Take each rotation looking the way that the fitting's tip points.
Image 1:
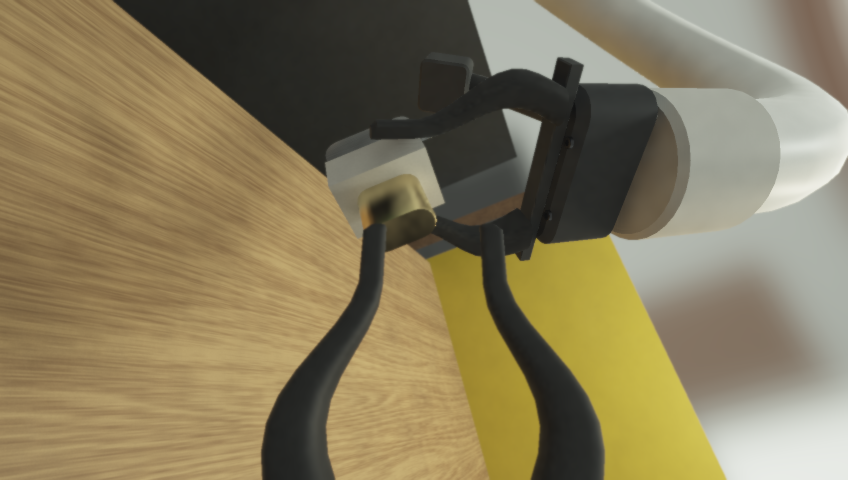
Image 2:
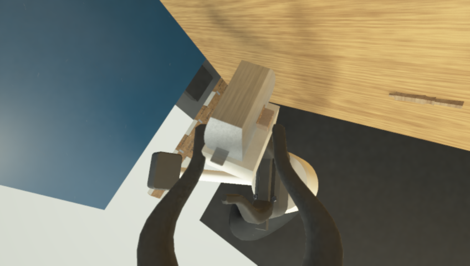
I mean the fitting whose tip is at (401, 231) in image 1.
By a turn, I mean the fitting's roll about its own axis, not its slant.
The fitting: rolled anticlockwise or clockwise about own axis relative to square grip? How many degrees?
23° clockwise
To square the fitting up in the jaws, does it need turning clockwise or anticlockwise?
Anticlockwise
